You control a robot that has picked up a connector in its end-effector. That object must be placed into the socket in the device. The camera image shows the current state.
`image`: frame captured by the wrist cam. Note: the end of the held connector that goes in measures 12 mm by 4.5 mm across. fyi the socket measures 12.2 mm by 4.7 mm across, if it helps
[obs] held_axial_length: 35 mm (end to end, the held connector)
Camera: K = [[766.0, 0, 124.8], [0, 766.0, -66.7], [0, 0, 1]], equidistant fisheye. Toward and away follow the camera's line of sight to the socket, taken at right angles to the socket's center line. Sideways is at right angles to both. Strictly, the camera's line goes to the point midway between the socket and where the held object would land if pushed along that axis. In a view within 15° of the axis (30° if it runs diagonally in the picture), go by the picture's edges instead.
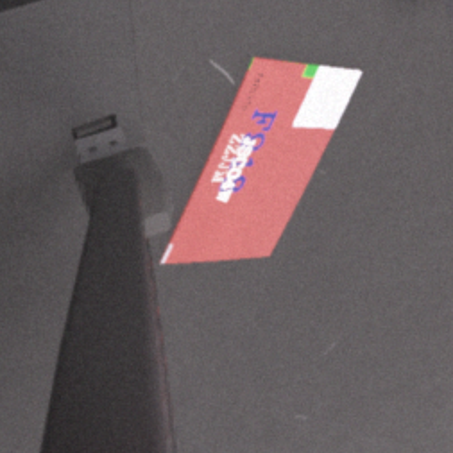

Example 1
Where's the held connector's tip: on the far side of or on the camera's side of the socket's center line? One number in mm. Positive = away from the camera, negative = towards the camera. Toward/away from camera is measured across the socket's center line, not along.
-0.6
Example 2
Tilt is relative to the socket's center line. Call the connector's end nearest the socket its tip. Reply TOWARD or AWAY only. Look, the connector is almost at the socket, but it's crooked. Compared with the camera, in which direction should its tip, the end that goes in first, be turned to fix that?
TOWARD
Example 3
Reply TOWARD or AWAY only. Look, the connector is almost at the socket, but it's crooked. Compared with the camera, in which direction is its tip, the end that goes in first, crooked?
AWAY
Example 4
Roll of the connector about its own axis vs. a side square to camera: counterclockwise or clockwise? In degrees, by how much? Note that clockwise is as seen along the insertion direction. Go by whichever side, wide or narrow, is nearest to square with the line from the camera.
Clockwise, 11°
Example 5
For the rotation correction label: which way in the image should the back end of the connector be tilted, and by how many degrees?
Right, 7°
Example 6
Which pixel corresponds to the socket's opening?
[94, 127]
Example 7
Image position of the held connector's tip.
[98, 140]
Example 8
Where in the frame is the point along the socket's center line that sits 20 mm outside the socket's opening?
[129, 173]
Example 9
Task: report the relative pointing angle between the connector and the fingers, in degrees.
17°
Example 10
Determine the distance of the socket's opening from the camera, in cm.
19.6 cm
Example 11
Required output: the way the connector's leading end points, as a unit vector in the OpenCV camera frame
[-0.29, -0.33, 0.90]
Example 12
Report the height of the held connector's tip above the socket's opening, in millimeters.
5.2 mm
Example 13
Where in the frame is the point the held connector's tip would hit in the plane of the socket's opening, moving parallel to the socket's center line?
[89, 129]
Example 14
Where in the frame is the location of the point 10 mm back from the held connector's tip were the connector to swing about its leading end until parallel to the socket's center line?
[115, 163]
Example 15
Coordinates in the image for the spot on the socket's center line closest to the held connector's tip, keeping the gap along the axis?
[103, 139]
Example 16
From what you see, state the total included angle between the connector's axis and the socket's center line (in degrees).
9°
